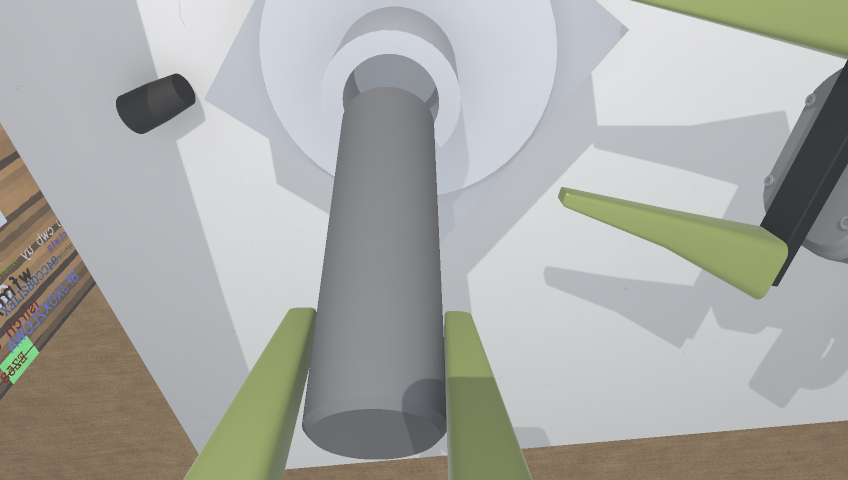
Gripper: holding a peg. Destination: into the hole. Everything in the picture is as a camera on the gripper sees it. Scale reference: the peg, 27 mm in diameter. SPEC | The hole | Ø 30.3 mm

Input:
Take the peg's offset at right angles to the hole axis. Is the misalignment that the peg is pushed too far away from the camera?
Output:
Yes

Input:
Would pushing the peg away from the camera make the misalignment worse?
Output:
Yes

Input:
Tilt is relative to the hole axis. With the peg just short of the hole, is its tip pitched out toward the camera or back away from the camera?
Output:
Out toward the camera

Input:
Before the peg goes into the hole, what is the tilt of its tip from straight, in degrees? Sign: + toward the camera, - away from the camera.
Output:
+15°

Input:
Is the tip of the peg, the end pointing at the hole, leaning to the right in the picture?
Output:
No
